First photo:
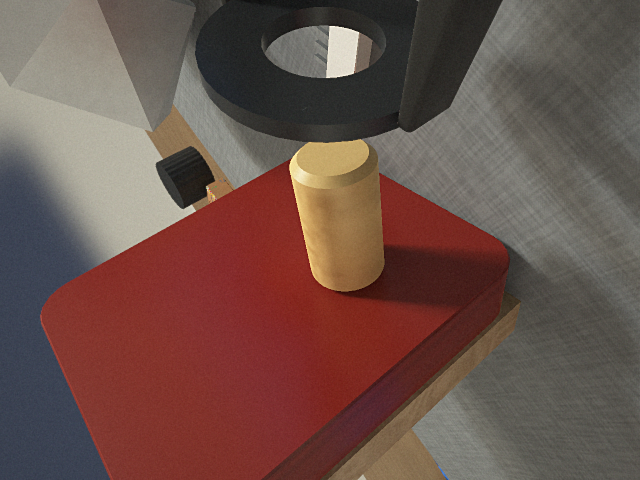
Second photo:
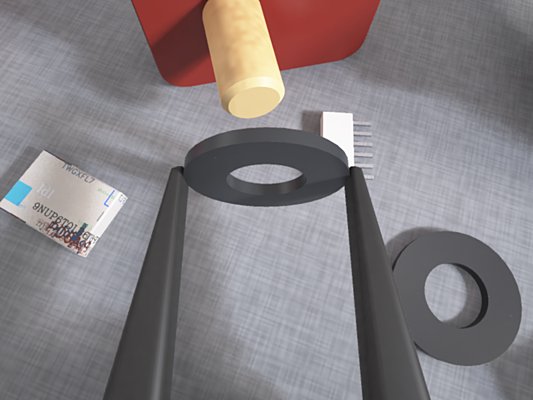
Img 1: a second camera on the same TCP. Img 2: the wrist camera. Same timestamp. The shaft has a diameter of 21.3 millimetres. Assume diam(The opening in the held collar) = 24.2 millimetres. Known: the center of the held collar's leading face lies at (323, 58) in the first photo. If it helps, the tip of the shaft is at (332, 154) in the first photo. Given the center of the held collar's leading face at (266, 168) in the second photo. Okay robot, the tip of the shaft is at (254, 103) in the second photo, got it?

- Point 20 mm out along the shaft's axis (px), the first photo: (321, 73)
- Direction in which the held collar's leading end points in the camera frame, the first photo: [0.00, 0.59, 0.81]
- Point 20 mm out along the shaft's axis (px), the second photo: (268, 158)
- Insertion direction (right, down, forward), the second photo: [-0.22, -0.93, 0.30]
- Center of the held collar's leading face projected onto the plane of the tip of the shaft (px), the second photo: (250, 104)
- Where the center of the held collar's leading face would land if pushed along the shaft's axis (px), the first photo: (336, 156)
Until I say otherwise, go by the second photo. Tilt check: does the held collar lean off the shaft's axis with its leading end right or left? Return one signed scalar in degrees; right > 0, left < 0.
13
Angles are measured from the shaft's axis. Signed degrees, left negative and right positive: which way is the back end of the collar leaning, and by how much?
-13°
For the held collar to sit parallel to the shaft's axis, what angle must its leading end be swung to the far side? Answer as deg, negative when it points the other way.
-3
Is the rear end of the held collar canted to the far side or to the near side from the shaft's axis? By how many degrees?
3° to the near side
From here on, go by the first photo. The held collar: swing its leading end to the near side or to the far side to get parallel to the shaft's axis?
Near side
